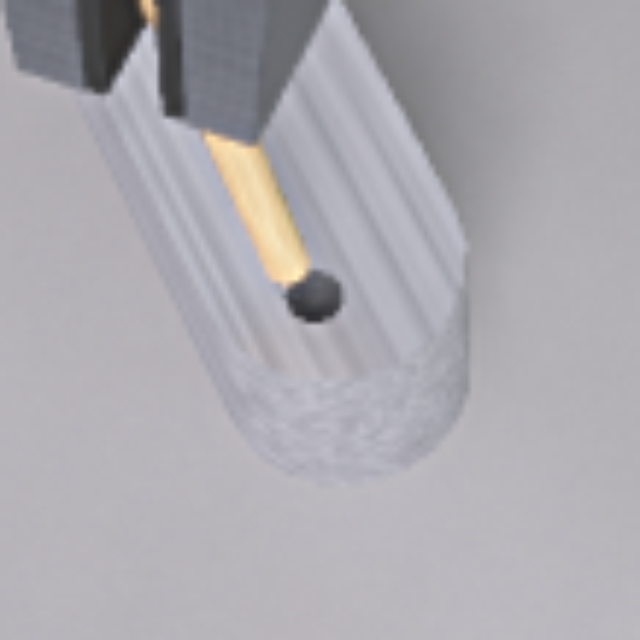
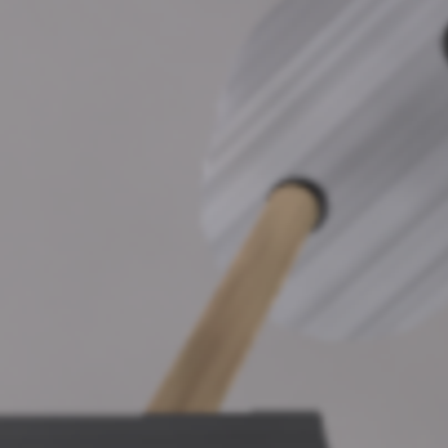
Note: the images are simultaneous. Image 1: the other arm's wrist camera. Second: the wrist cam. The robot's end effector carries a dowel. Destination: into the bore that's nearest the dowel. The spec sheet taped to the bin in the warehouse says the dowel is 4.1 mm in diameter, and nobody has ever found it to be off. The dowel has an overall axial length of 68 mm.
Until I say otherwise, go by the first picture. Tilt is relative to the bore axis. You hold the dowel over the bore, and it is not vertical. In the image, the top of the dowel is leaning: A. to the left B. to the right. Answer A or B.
A
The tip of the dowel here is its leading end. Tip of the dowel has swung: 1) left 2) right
2
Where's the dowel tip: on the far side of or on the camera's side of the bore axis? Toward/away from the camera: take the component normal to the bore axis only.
Far side
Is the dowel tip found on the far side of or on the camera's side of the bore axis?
Far side
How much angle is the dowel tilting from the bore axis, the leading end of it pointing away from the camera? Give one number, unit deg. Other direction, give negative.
7
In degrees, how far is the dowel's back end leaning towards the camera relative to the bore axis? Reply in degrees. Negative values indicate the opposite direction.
7
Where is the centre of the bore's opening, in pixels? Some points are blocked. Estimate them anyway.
(315, 296)
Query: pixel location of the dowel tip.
(287, 262)
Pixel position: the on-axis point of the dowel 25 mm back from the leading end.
(243, 163)
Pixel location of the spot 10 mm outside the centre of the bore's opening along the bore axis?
(308, 246)
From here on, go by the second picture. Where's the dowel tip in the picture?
(292, 210)
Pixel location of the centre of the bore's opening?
(298, 206)
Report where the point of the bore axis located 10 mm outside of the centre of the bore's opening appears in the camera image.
(293, 255)
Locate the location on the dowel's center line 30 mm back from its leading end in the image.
(201, 377)
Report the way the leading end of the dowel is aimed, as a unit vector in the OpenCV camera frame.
[0.29, -0.35, 0.89]
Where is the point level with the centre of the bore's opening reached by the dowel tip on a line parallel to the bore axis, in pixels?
(295, 182)
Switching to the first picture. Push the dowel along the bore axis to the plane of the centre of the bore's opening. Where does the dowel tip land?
(292, 292)
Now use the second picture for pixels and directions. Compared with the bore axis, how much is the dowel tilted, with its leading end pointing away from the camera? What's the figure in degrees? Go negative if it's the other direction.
0
